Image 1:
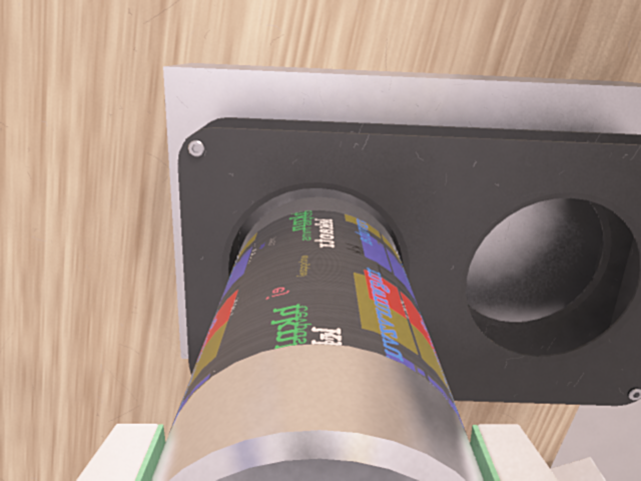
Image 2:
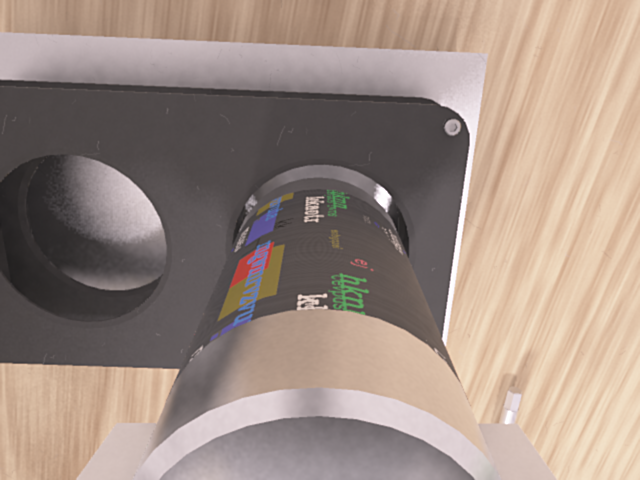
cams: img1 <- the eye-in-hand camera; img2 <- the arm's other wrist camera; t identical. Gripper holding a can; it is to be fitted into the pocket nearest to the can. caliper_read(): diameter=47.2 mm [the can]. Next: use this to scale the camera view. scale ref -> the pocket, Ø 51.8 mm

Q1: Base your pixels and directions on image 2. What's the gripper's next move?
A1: It's lined up and straight, so slide it straight in.
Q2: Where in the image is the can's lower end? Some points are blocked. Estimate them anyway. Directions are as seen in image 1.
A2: (318, 272)
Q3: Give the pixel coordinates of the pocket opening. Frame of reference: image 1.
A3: (315, 274)
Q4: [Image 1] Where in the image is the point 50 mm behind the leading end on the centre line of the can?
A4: (318, 372)
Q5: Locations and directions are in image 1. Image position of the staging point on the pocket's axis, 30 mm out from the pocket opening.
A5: (314, 325)
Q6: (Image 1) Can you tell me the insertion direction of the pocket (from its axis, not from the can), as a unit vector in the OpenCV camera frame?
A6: [0.00, -0.35, 0.94]
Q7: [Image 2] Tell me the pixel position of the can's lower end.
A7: (318, 255)
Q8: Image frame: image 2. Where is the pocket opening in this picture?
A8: (320, 253)
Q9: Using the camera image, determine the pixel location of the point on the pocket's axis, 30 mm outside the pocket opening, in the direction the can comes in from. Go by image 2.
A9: (321, 300)
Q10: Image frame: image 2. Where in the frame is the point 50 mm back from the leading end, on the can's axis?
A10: (317, 349)
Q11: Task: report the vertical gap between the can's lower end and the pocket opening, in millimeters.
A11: 0.2 mm
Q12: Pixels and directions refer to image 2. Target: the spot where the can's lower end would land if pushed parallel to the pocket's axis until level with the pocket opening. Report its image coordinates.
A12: (318, 255)
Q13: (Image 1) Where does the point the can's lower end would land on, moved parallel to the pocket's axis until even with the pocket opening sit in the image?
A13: (318, 272)
